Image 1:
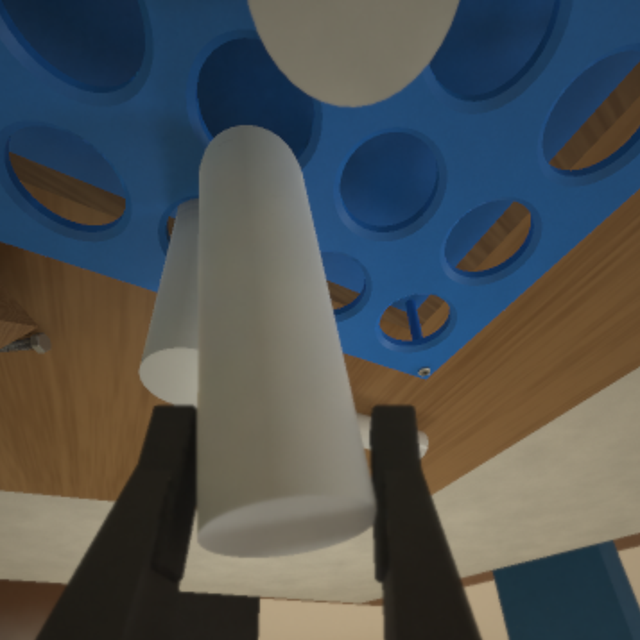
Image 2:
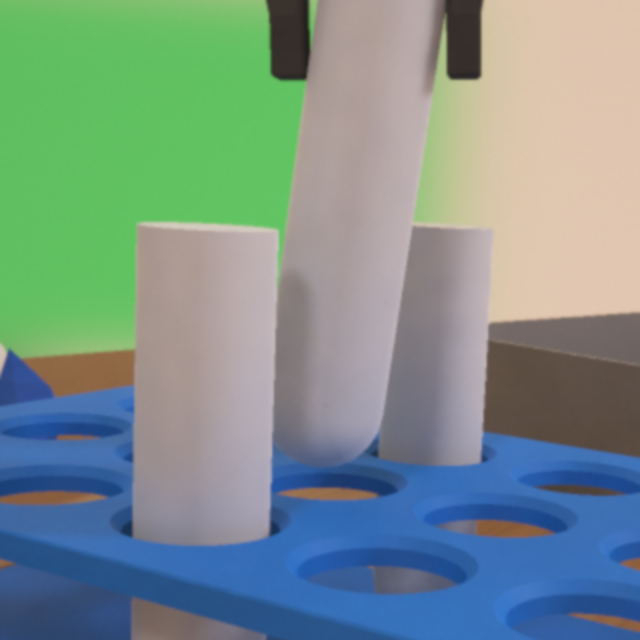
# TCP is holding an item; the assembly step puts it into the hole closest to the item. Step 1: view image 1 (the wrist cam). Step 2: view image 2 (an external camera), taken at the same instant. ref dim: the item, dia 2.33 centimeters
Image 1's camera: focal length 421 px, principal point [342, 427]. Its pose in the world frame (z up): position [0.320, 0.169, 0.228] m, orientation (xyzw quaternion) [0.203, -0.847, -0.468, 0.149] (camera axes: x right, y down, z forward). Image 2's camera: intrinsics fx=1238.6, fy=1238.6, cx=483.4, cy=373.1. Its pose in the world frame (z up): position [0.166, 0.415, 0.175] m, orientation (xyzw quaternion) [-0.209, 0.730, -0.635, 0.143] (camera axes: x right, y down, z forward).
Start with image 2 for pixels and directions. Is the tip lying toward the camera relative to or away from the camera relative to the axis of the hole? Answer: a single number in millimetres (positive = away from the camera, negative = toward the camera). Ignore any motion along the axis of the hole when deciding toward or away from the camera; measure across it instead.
-6.9
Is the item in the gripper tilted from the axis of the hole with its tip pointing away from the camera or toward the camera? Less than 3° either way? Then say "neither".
neither
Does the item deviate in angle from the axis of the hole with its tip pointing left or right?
left
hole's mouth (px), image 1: [256, 117]
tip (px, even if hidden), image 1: [250, 161]
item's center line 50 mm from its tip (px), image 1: [266, 305]
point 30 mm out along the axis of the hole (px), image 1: [249, 189]
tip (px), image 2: [314, 464]
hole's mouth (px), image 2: [330, 480]
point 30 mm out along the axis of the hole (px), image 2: [336, 332]
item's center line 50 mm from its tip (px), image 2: [351, 209]
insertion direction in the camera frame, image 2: [-0.06, 0.99, 0.15]
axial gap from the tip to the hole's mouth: 4.8 mm
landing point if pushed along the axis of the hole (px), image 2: [313, 488]
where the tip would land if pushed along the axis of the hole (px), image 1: [250, 151]
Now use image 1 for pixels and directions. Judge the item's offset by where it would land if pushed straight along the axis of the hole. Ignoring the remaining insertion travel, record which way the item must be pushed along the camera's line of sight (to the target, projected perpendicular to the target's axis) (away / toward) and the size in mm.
Toward, 7.6 mm
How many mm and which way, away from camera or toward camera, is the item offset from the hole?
7.6 mm away from the camera.
